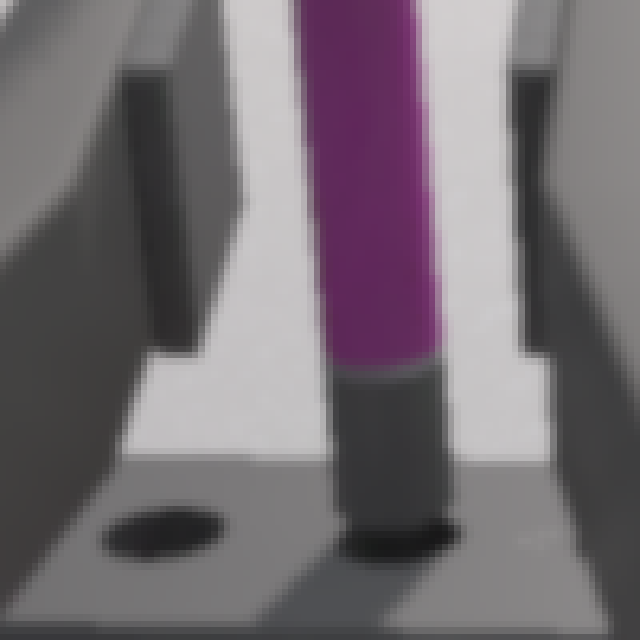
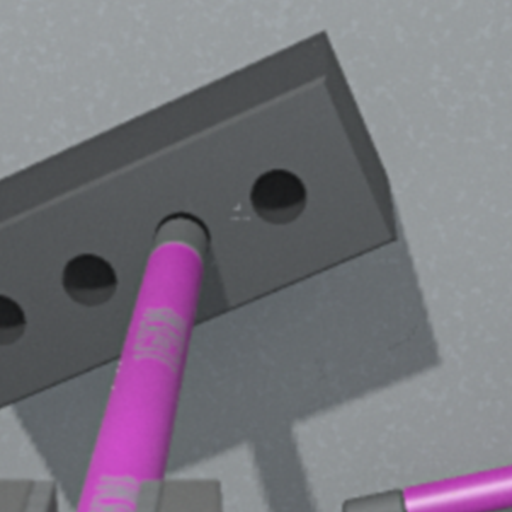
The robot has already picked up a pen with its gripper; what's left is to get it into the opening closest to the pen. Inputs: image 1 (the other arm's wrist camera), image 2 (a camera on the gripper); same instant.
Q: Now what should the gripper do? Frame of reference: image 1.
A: It's lined up and straight, so slide it straight in.
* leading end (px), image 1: [396, 514]
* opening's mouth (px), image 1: [398, 537]
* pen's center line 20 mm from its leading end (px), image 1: [376, 265]
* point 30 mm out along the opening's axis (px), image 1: [368, 161]
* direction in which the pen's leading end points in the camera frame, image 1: [0.03, 0.95, 0.31]
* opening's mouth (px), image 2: [182, 239]
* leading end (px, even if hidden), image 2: [181, 243]
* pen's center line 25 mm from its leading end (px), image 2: [169, 293]
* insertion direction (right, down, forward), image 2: [0.00, -0.50, 0.86]
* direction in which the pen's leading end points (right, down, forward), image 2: [0.00, -0.50, 0.86]
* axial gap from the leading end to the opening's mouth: 1.9 mm
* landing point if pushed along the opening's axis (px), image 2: [182, 239]
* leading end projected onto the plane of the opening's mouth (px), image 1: [398, 537]

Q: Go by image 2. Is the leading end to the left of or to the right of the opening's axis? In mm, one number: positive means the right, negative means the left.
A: 0.0
